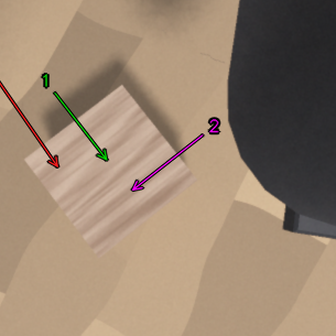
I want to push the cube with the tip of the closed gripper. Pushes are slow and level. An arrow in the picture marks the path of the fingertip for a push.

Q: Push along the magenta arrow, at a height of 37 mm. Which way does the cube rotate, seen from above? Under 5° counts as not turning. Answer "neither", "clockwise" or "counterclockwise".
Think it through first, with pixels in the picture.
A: The push goes from (202, 135) to (132, 189).
In the picture, it goes mostly left.
The center of mass is at (118, 173).
The push's line passes below the center of mass.
Pushing left, below the center of mass, turns it clockwise.
Answer: clockwise
